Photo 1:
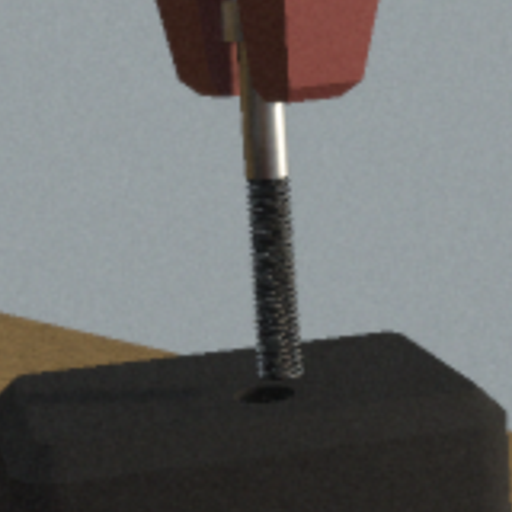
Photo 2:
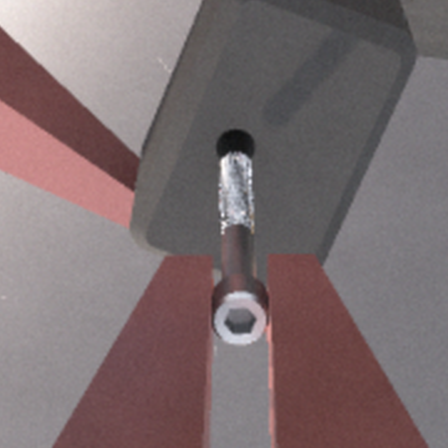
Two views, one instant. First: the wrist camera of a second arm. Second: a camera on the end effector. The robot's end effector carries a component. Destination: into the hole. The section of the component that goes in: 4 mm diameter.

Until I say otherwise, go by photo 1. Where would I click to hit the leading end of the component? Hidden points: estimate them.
(280,374)

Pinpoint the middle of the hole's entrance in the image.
(263,394)

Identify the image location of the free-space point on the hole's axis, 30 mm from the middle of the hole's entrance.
(245,44)

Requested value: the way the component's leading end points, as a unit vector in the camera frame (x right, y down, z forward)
[0.07, 1.00, 0.02]

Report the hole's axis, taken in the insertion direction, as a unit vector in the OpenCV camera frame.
[0.05, 1.00, 0.03]

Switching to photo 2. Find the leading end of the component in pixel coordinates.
(235,165)

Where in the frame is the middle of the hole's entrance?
(235,147)

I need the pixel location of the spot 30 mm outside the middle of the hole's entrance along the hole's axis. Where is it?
(234,282)

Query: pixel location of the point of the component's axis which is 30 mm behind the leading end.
(239,304)

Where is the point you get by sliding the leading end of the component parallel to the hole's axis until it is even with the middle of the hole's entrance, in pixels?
(235,160)

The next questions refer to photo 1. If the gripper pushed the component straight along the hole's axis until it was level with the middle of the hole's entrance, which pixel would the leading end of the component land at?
(281,389)

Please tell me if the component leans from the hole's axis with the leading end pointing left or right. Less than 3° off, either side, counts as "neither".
neither

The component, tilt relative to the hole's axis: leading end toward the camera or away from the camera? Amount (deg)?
toward, 1°

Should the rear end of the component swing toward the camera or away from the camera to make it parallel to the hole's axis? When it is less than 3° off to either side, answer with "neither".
neither

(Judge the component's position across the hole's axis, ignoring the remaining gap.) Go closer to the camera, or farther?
Closer.
